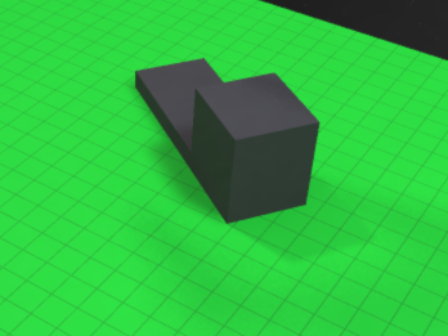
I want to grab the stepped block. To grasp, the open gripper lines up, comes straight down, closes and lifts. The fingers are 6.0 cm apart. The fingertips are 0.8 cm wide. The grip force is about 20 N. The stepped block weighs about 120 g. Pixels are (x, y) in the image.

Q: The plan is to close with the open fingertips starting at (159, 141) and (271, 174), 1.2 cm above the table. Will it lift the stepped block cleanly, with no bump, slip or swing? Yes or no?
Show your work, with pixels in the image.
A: Way in: a finger hits the stepped block at (285, 115).
Answer: No
